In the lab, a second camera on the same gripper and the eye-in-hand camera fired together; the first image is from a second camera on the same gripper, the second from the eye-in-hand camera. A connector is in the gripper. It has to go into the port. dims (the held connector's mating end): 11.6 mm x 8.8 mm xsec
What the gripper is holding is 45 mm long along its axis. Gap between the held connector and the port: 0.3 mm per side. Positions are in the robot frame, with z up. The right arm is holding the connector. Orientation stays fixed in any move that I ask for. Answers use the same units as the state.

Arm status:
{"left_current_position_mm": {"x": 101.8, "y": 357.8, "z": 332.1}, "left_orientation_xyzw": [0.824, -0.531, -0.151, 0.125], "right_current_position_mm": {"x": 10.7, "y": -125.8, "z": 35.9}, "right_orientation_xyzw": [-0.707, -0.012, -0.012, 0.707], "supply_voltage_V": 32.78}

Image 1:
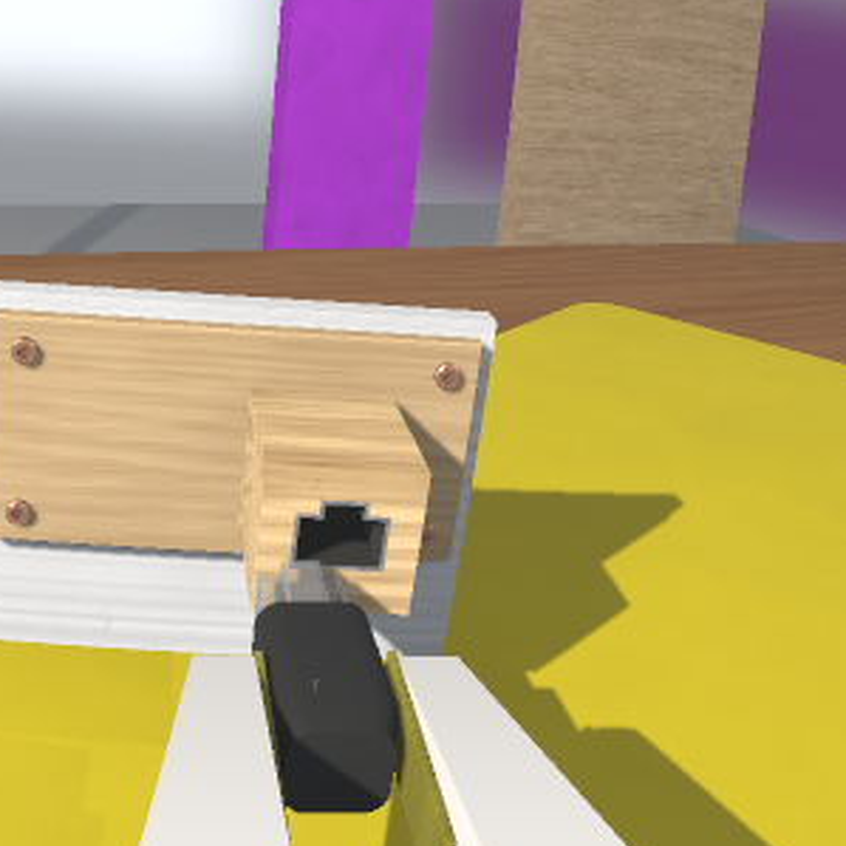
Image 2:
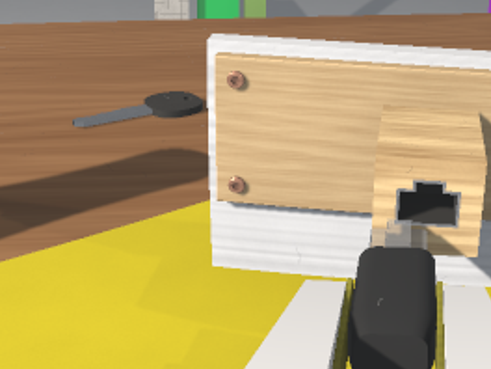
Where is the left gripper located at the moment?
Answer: {"x": 101.8, "y": 357.8, "z": 332.1}
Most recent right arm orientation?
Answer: [-0.707, -0.012, -0.012, 0.707]
